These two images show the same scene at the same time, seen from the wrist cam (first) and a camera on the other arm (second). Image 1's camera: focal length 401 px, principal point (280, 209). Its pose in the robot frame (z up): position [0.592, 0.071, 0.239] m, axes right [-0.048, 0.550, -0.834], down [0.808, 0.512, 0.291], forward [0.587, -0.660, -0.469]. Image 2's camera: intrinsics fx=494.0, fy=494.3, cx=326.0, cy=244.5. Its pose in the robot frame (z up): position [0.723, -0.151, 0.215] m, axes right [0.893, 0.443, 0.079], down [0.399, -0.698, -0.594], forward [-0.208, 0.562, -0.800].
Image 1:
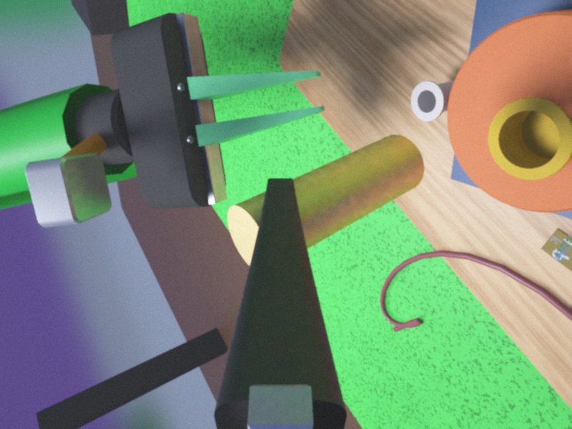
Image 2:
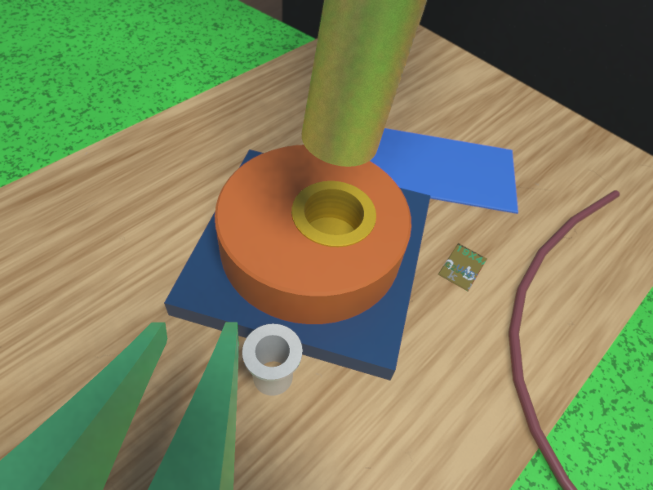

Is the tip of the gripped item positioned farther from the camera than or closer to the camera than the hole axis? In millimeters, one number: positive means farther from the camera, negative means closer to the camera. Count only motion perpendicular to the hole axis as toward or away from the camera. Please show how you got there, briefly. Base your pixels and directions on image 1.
Image 1: leading end at (399, 162), hole at (527, 140)
Image 2: leading end at (339, 139), hole at (334, 211)
Let g be the gap along the axis, d the offset away from image 1's camera, and s the offset downward in image 1
s ≈ -10.3 mm
In image 1 it looks 48.3 mm out along the axis: 0.49 g + 0.87 d + 0.04 s = 48.3
In image 2 it looks 24.2 mm out along the axis: 0.65 g - 0.7 d + 0.3 s = 24.2
Solving: g = 63.7 mm, d = 20.1 mm
Final answer: +20.1

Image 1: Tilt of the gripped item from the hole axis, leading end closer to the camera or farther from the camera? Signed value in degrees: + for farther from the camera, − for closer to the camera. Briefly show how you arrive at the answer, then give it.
Leading end at (399, 162)
50 mm back along its center line: (316, 204)
If it were straight, that would be at (310, 192)
The difference has a component of 0.8 px closer to the camera
At about 1.39 px/mm, that's 0.8 / 1.39 = 0.6 mm
Its tail end leans asin(0.6 / 50) = 1° that way, so its leading end points farther from the camera
Final answer: +1

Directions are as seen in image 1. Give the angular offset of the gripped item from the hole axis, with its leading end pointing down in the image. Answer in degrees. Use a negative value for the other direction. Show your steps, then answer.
Leading end at (399, 162)
50 mm back along its center line: (316, 204)
If it were straight, that would be at (310, 192)
The difference has a component of 13.3 px down in the image
At about 2.54 px/mm, that's 13.3 / 2.54 = 5.2 mm
Its tail end leans asin(5.2 / 50) = 6° that way, so its leading end points up in the image
Final answer: -6

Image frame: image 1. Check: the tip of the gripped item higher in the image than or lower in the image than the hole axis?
Higher
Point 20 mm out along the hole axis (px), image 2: (338, 181)
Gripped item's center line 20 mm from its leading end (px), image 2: (352, 88)
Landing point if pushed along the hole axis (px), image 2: (325, 249)
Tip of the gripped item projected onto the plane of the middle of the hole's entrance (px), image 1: (482, 134)
